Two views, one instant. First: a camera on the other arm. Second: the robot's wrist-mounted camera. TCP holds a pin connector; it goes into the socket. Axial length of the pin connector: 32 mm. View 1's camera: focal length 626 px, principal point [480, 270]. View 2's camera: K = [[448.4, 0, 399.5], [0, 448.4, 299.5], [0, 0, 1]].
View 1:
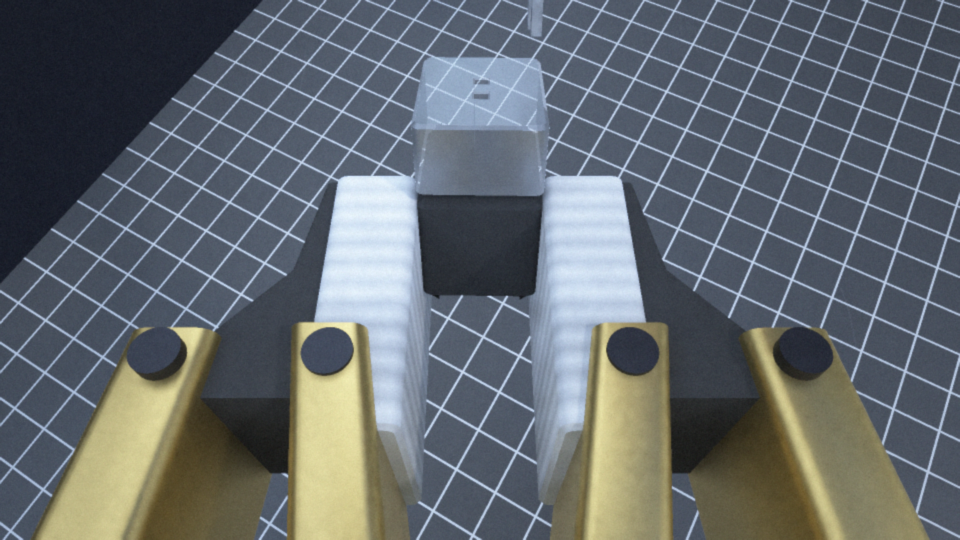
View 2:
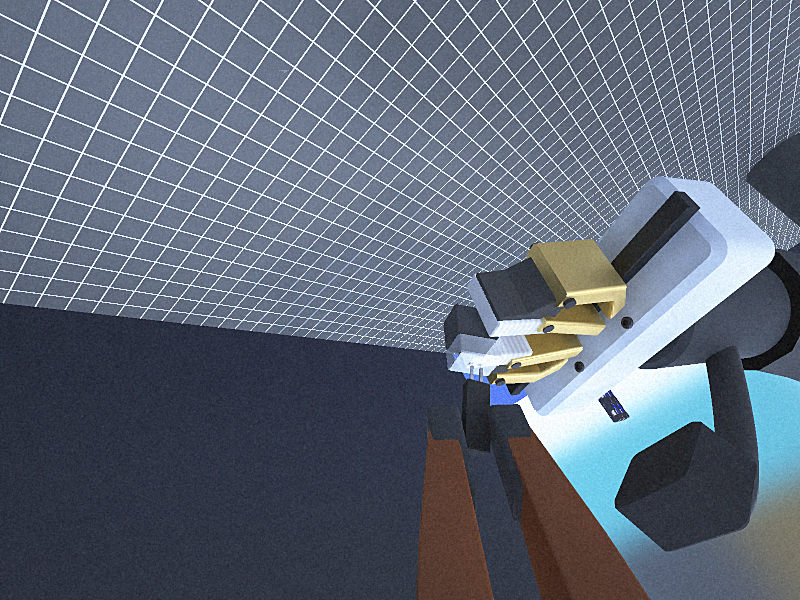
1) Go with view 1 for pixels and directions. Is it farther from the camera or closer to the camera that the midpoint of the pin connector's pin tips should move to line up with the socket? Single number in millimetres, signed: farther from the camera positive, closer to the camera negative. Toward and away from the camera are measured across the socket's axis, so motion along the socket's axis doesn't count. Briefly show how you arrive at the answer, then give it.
View 1: tip at [533, 31], socket at [481, 87]
View 2: tip at [476, 367], socket at [475, 364]
Let g be the gap along the axis, d the offset away from view 1's camera, and s the offset to the right in view 1
s ≈ 5.3 mm
In view 1 it looks 5.6 mm out along the axis: 0.91 g + 0.42 d - 0.02 s = 5.6
In view 2 it looks 0.3 mm across the axis (right is positive): -0.86 d + 0.51 s = 0.3
Solving: g = 5.0 mm, d = 2.8 mm
Answer: -2.8
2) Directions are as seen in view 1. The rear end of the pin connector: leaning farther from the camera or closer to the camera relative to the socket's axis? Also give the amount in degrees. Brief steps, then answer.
If it were straight, the pin connector would be seen about 70° from end-on
It's seen about 79° from end-on
Its rear end leans 79 - 70 = 9° farther from the camera, so its tip points closer to the camera
Answer: Farther, 9°
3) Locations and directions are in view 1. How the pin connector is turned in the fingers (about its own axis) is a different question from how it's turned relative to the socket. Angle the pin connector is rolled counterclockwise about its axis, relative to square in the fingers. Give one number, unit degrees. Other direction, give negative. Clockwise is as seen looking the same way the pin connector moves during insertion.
-17
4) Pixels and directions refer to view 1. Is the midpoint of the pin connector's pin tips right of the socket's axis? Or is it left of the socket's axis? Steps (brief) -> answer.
Tip at [533, 31], socket at [481, 87]
Gap along the axis ≈ 5.0 mm
Pushed straight in, it lands at [531, 78]
Its miss has a component of 49.6 px right
Scale that way ≈ 9.29 px/mm
Offset = 49.6 / 9.29 = 5.3 mm
Answer: Right
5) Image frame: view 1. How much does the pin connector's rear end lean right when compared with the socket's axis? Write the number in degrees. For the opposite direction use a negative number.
0
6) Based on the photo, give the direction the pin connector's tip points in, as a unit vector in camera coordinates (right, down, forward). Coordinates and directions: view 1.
[0.00, 0.85, 0.53]
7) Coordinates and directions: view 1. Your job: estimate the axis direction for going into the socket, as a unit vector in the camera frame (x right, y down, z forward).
[0.00, 0.76, 0.65]
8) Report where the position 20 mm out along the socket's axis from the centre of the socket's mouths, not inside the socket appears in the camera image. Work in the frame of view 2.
[482, 413]
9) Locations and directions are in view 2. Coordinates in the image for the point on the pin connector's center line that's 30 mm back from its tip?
[475, 447]
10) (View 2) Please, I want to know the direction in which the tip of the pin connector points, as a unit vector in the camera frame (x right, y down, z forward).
[0.13, -0.72, 0.68]
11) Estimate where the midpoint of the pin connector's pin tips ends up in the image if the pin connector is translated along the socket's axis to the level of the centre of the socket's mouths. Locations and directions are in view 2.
[474, 355]
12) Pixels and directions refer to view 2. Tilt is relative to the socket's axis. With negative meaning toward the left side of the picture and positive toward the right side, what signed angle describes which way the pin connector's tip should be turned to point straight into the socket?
-8°
